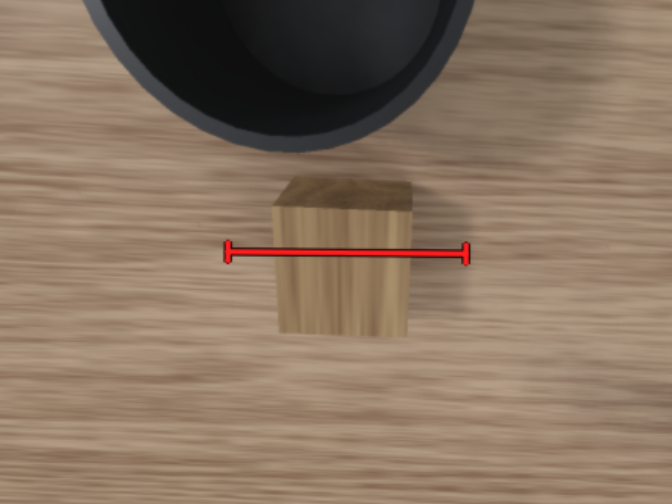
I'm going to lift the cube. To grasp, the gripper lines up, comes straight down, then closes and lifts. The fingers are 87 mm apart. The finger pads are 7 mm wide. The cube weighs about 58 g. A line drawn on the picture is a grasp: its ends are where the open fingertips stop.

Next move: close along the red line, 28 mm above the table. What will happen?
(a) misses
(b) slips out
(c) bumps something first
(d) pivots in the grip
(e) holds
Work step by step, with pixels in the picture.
Open fingertips: (227, 251) and (465, 253)
Way in: clear.
The fingers overlap it by 18 mm from their tips.
Width at the pads: 45 mm
Once gripped, the pads press on it head-on.
Weight: about 58 g
Center of mass: (348, 253), 2 mm horizontally from the middle of where it's gripped
The pads can hold that.
Answer: e
